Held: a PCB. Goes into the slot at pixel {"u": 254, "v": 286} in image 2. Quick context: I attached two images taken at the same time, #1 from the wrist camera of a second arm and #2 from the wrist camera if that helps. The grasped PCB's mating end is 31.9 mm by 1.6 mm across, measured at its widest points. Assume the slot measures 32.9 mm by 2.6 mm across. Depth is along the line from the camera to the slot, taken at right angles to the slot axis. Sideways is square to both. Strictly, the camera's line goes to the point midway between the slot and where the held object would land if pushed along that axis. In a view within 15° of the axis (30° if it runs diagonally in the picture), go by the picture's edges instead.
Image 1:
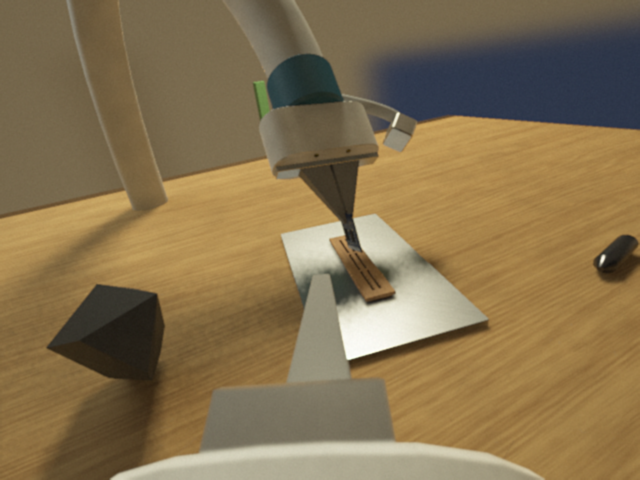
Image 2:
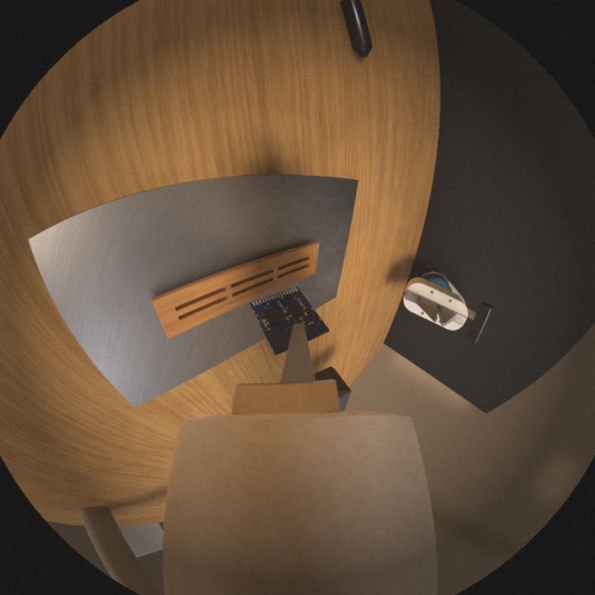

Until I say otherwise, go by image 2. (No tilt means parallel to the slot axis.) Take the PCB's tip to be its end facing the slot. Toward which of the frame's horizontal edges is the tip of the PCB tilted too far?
Toward the top edge
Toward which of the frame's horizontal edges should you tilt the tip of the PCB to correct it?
Toward the bottom edge
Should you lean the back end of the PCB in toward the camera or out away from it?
away
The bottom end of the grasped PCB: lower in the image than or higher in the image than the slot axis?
Higher
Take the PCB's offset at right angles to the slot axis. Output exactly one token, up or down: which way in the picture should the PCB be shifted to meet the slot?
down
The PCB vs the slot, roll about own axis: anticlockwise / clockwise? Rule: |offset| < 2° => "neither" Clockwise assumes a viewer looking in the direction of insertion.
Anticlockwise
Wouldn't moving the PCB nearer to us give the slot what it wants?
Yes
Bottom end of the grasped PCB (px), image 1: [355, 250]
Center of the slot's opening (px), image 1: [354, 261]
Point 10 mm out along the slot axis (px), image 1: [353, 253]
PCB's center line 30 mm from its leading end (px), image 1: [347, 221]
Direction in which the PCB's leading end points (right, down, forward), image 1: [0.29, 0.93, 0.23]
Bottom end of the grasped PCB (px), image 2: [273, 294]
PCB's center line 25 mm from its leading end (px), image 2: [291, 323]
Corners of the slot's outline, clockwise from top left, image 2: [232, 293], [273, 277], [273, 280], [232, 297]
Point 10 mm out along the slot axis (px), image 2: [262, 293]
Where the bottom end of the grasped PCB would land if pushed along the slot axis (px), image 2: [259, 283]
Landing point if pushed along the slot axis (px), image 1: [356, 263]
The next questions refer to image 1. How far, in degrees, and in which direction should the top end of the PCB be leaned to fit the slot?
10° to the right
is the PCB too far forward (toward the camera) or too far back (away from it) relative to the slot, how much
too far forward, 3.9 mm
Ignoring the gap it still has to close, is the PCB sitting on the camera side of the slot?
Yes
